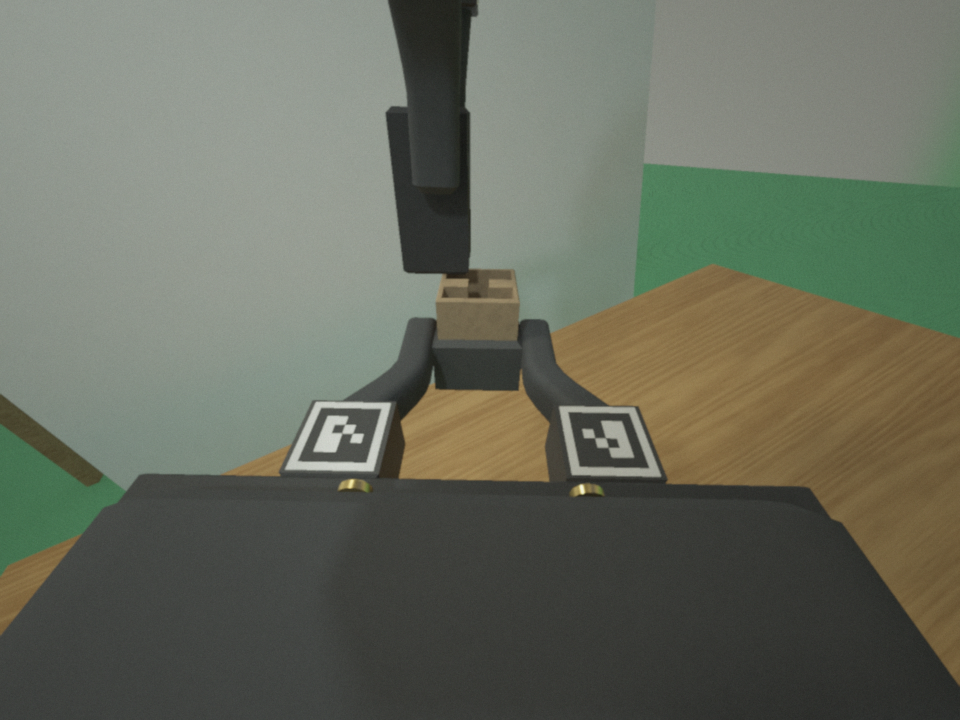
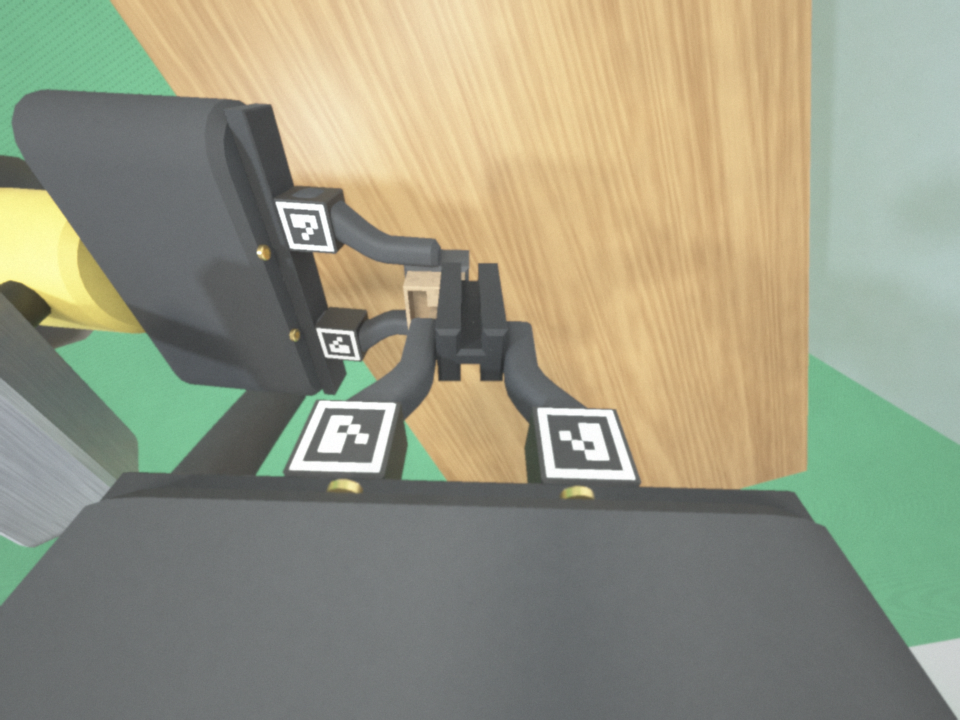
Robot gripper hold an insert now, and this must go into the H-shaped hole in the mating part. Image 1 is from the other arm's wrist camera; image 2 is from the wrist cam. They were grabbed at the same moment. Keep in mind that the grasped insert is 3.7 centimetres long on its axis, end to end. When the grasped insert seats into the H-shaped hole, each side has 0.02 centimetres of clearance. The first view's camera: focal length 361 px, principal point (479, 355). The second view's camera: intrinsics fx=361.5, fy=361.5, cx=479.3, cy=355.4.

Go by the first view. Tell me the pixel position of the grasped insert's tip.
(439, 264)

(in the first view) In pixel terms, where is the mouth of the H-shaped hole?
(478, 283)

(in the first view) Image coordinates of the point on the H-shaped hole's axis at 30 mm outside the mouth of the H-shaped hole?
(479, 150)

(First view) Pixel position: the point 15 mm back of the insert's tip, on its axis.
(436, 208)

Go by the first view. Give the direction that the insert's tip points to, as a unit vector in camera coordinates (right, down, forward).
[-0.01, 0.82, 0.57]

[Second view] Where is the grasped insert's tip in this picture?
(469, 285)

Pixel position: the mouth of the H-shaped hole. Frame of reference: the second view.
(435, 313)

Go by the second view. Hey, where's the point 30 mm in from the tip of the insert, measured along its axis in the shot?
(470, 342)

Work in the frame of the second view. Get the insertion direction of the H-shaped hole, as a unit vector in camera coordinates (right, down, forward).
[-0.01, -0.65, 0.76]

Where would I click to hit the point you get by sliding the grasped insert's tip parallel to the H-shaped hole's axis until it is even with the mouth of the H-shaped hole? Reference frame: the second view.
(469, 285)

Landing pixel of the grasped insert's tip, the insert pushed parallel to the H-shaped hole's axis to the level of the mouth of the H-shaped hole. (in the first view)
(439, 265)

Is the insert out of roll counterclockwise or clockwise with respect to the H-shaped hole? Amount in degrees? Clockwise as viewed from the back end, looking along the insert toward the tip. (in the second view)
0°

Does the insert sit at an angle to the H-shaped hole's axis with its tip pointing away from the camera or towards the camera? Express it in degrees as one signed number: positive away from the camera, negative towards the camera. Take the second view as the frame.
0

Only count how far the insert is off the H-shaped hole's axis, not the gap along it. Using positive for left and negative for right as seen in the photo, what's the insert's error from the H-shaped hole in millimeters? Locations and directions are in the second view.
-10.7 mm

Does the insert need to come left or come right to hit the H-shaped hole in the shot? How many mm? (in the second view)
Left, 10.7 mm

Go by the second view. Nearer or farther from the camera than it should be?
nearer

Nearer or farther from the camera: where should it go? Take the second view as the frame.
farther

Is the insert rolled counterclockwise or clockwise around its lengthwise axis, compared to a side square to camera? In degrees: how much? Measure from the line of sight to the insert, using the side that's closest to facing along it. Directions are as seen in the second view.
clockwise, 2°

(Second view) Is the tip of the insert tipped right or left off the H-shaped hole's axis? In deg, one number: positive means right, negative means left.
-1

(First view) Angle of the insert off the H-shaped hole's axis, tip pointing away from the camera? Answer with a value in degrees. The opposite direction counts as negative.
-1
